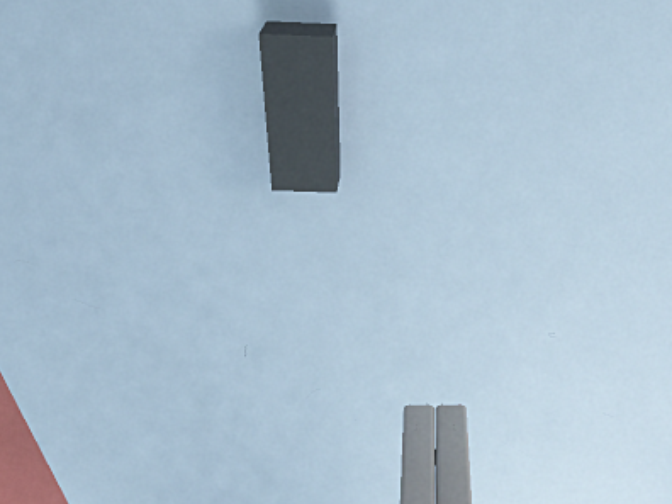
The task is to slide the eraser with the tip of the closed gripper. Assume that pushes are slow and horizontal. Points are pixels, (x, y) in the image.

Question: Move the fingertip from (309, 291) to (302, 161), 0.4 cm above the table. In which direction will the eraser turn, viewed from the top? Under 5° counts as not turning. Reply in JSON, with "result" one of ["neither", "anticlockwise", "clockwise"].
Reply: {"result": "neither"}
